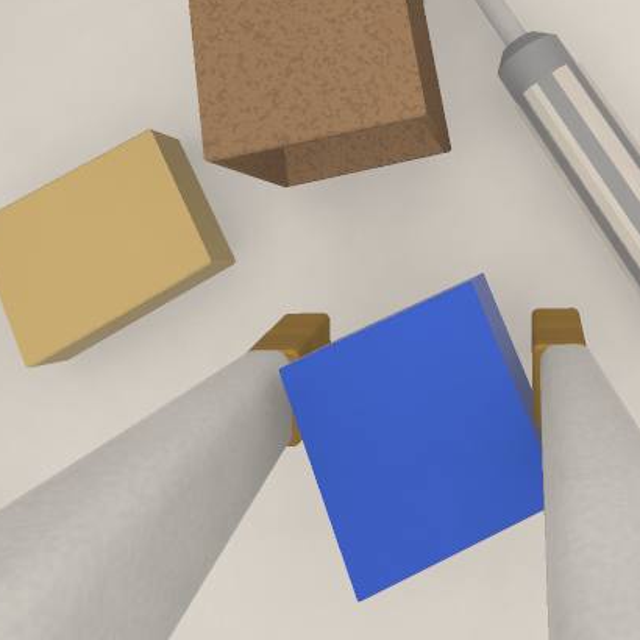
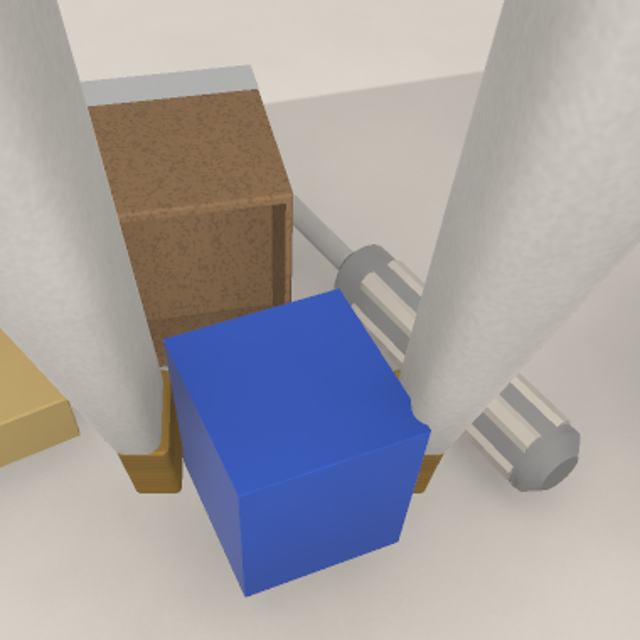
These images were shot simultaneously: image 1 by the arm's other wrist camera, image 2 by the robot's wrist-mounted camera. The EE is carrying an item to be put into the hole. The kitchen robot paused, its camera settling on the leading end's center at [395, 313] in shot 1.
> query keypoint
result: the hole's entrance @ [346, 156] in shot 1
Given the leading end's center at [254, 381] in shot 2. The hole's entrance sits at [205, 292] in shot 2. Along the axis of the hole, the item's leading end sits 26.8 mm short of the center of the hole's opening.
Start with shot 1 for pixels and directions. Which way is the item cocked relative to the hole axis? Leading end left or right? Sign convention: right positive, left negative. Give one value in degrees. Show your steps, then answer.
Leading end at [395, 313]
20 mm back along its center line: [444, 442]
If it were straight, that would be at [417, 452]
The difference has a component of 28.4 px right
At about 6.93 px/mm, that's 28.4 / 6.93 = 4.1 mm
Its rear end leans asin(4.1 / 20) = 12° that way, so its leading end points left
Answer: -12

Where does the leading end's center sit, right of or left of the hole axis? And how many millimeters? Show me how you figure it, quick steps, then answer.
Leading end at [395, 313], hole at [346, 156]
Gap along the axis ≈ 26.8 mm
Pushed straight in, it lands at [368, 147]
Its miss has a component of 23.4 px right
Scale that way ≈ 6.18 px/mm
Offset = 23.4 / 6.18 = 3.8 mm
Answer: 3.8 mm right

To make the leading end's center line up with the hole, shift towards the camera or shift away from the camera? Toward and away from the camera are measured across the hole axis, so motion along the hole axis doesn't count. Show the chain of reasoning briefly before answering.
Shot 1: leading end at [395, 313], hole at [346, 156]
Shot 2: leading end at [254, 381], hole at [205, 292]
Let g be the gap along the axis, d the offset away from shot 1's camera, and s the offset to the right in shot 1
s ≈ 3.8 mm
In shot 1 it looks 25.4 mm out along the axis: 0.98 g + 0.21 d = 25.4
In shot 2 it looks 14.7 mm out along the axis: 0.62 g + 0.75 d + 0.25 s = 14.7
Solving: g = 26.7 mm, d = -3.8 mm
Answer: away

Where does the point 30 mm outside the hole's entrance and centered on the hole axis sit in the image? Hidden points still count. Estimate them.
[374, 340]

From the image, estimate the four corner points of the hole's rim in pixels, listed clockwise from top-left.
[217, 161], [419, 118], [444, 152], [288, 185]

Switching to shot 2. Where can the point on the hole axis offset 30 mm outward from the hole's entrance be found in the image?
[232, 411]

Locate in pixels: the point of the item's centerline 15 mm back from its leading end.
[290, 448]

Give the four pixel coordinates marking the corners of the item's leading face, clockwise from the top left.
[162, 338], [338, 287], [325, 415], [183, 461]

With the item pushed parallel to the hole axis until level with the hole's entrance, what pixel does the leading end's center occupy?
[228, 276]

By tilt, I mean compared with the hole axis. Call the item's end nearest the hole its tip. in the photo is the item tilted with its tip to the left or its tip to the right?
left

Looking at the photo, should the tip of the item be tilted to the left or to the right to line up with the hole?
To the right.

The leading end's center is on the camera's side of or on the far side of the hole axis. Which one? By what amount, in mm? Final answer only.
2.1 mm to the camera's side

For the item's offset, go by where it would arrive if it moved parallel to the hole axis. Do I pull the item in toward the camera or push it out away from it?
Push it out away from the camera, 2.1 mm.
